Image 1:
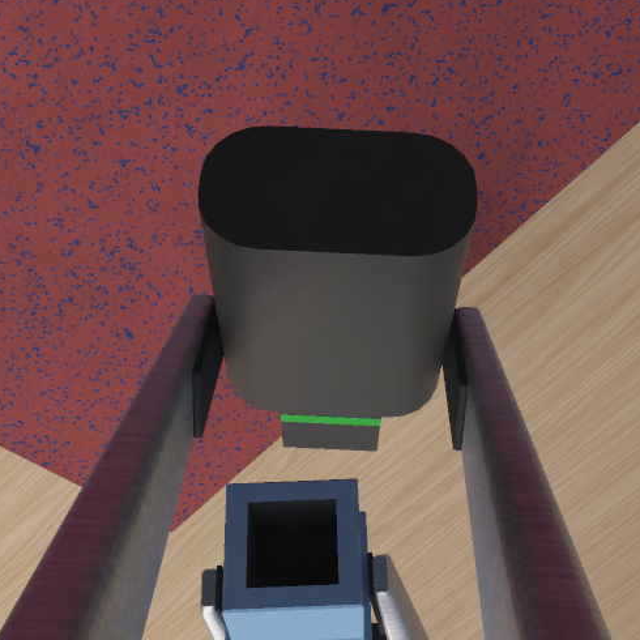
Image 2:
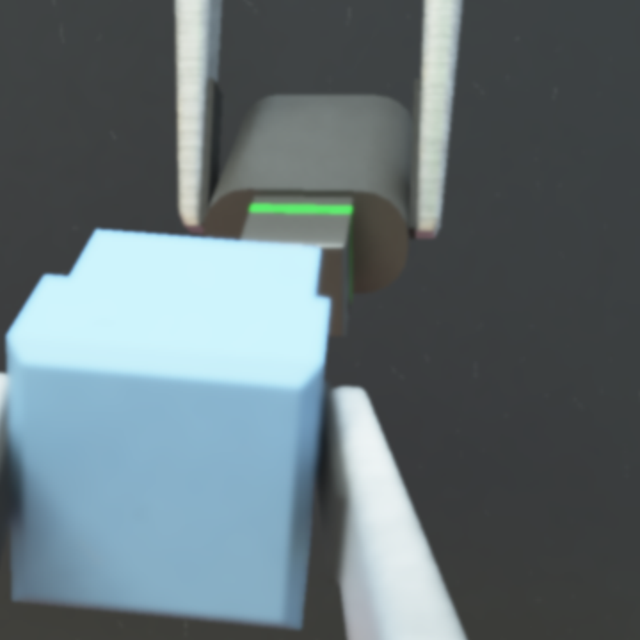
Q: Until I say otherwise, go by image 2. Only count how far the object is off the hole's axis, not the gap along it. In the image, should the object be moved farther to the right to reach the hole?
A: No
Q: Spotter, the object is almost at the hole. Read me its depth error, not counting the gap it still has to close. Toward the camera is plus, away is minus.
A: -5.4 mm
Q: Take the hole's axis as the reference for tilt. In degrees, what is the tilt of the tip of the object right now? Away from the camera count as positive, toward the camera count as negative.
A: +6°
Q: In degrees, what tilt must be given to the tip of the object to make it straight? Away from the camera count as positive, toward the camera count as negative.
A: -6°
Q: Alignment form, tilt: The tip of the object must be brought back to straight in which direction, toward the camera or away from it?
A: The tip must be brought back 6° toward the camera.
